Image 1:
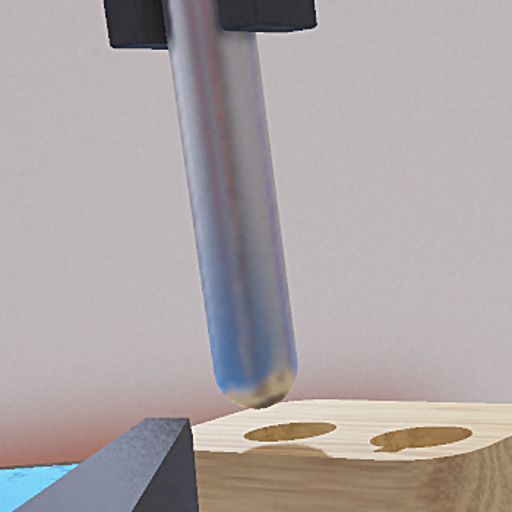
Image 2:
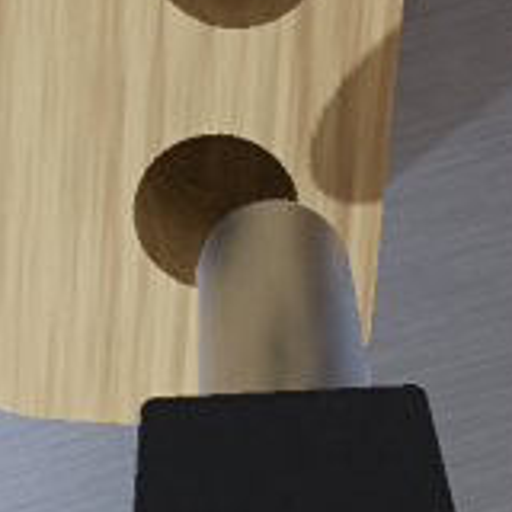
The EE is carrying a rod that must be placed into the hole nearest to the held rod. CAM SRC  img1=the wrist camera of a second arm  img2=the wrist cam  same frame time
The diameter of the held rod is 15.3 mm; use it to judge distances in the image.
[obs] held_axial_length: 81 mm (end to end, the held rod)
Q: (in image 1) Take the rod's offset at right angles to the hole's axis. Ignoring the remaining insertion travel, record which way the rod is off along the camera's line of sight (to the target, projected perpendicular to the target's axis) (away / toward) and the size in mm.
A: Toward, 3.6 mm

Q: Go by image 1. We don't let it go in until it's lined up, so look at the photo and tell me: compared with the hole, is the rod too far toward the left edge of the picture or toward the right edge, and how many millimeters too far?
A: Toward the left edge, 4.8 mm
